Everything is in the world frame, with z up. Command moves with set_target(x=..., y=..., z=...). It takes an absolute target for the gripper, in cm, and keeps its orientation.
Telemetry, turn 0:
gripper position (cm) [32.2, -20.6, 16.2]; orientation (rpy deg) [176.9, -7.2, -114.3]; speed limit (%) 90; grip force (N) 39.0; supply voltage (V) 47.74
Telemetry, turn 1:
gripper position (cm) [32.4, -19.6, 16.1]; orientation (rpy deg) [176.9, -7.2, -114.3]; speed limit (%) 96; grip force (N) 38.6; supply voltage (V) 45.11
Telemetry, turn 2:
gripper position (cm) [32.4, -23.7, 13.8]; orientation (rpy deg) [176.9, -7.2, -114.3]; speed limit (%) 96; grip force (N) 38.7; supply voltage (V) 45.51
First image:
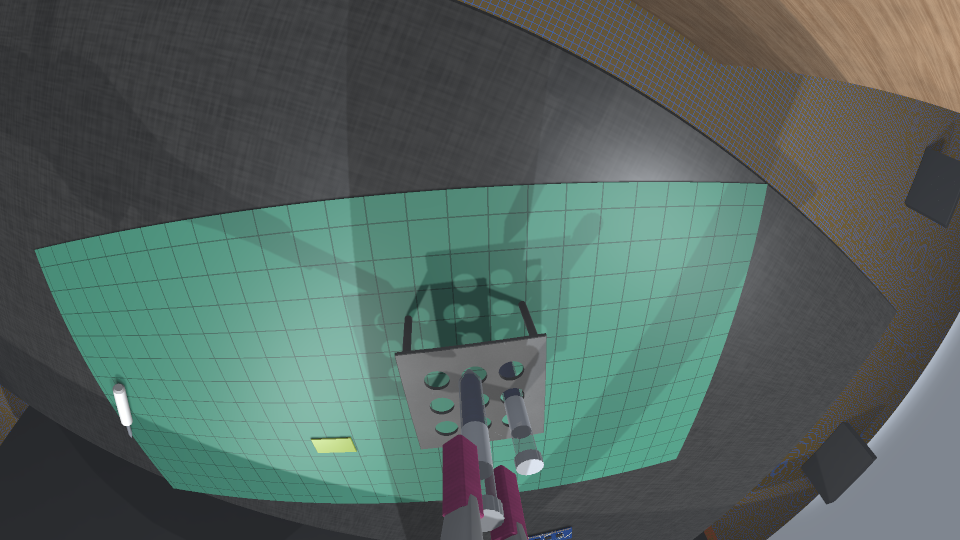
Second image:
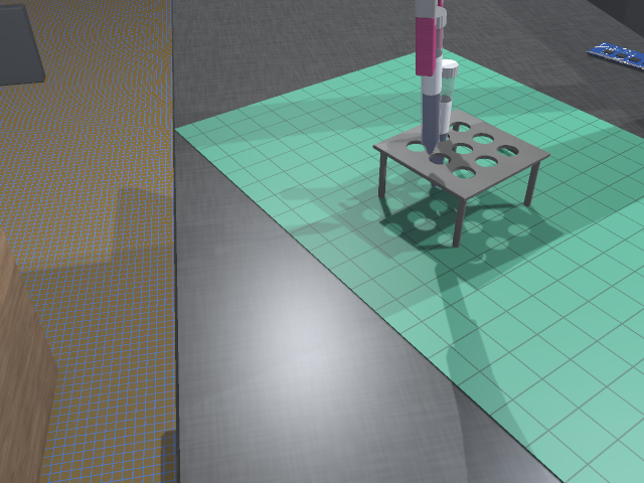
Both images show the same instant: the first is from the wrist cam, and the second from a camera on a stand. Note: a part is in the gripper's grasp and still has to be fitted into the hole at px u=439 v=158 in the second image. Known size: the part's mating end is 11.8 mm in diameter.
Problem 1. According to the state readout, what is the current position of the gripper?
[32.4, -23.7, 13.8]
